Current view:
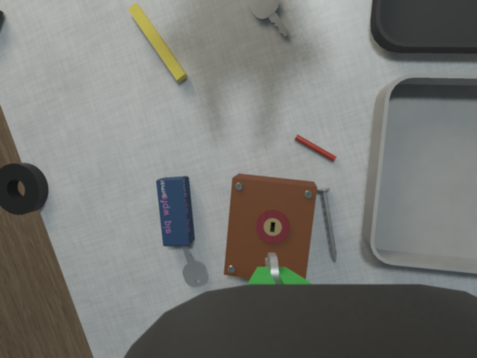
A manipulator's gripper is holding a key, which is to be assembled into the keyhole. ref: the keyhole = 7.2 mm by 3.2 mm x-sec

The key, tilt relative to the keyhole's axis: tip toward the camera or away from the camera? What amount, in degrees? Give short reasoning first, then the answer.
Tip at (267, 260)
30 mm back along its center line: (272, 276)
If it were straight, that would be at (262, 283)
The difference has a component of 8.4 px toward the camera
At about 1.96 px/mm, that's 8.4 / 1.96 = 4.3 mm
Its tail end leans asin(4.3 / 30) = 8° that way, so its tip points away from the camera
So: Away, 8°

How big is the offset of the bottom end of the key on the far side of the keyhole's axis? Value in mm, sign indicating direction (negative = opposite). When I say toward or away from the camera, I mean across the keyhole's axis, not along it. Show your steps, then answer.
Tip at (267, 260), keyhole at (272, 227)
Gap along the axis ≈ 38.4 mm
Pushed straight in, it lands at (270, 239)
Its miss has a component of 12.8 px away from the camera
Scale that way ≈ 1.39 px/mm
Offset = 12.8 / 1.39 = 9.2 mm
So: 9.2

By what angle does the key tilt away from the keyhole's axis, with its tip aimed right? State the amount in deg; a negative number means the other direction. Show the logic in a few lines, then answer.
Tip at (267, 260)
30 mm back along its center line: (272, 276)
If it were straight, that would be at (262, 283)
The difference has a component of 8.4 px right
At about 2.09 px/mm, that's 8.4 / 2.09 = 4.0 mm
Its tail end leans asin(4.0 / 30) = 8° that way, so its tip points left
So: -8

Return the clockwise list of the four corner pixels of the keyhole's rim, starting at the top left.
(270, 221), (275, 222), (274, 232), (269, 231)

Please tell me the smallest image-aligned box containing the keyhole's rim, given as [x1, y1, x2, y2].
[269, 221, 275, 232]

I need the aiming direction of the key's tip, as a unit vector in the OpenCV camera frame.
[0.00, 0.00, 1.00]
